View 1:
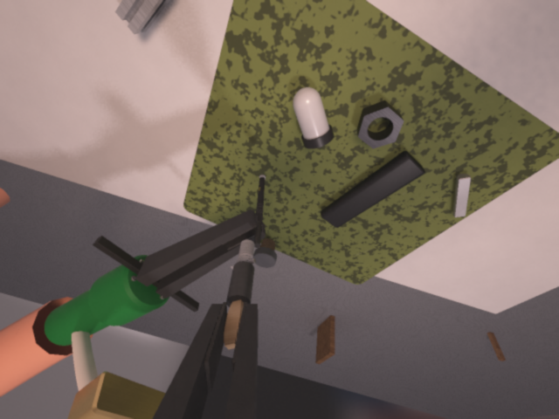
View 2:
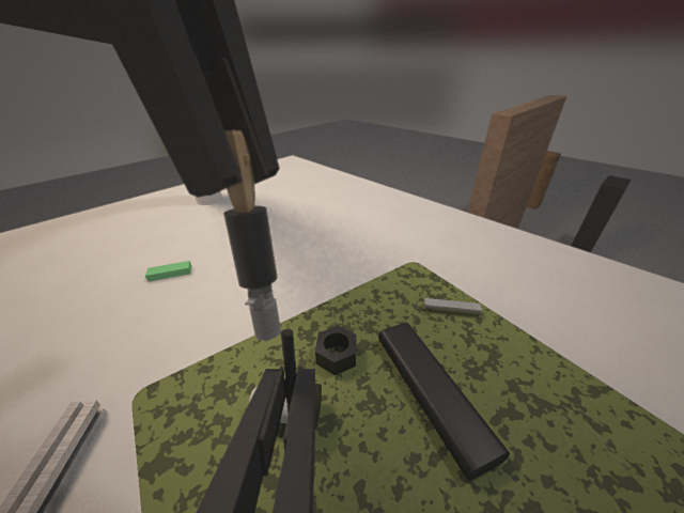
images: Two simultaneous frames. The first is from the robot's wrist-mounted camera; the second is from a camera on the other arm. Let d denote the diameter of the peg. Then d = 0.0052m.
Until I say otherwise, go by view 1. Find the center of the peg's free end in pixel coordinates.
[256, 245]

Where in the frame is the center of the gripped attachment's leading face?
[247, 244]

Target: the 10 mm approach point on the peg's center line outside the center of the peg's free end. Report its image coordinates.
[256, 255]

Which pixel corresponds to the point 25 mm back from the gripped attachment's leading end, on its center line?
[243, 270]

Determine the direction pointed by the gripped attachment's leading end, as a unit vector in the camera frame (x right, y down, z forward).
[0.00, -0.56, 0.83]

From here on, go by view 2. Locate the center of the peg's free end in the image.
[286, 332]

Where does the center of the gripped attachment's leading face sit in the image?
[268, 332]

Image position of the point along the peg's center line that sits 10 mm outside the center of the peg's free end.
[284, 312]

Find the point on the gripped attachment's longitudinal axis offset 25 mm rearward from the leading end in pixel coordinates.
[257, 276]

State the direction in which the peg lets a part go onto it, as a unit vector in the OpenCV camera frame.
[0.01, 0.92, 0.38]

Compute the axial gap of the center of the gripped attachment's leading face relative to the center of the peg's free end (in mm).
3

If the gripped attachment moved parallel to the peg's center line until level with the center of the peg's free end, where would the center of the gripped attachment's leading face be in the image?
[268, 338]

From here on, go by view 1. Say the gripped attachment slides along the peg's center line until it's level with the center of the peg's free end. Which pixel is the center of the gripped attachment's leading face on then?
[248, 242]

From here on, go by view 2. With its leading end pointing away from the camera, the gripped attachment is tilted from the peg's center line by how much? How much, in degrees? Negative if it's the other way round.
-1

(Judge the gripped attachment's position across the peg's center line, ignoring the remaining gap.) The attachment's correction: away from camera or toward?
Away from the camera.

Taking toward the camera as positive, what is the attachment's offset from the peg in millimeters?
2 mm

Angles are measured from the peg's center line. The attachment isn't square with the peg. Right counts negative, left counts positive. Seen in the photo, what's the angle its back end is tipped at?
3°

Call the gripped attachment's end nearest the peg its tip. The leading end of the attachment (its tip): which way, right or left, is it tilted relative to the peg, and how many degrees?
Right, 3°

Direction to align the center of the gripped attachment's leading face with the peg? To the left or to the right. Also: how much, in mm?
7 mm right

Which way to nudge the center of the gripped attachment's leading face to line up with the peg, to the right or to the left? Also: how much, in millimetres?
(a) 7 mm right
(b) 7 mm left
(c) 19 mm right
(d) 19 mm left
a
